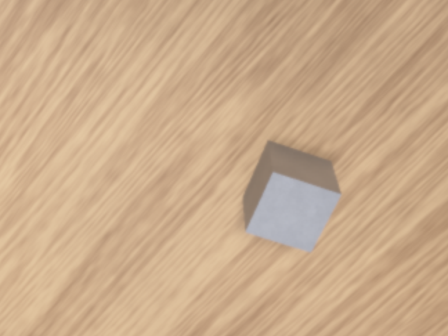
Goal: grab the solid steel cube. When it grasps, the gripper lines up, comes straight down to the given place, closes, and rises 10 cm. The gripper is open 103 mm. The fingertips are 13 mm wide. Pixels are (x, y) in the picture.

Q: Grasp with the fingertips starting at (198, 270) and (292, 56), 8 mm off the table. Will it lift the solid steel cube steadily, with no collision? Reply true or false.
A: false
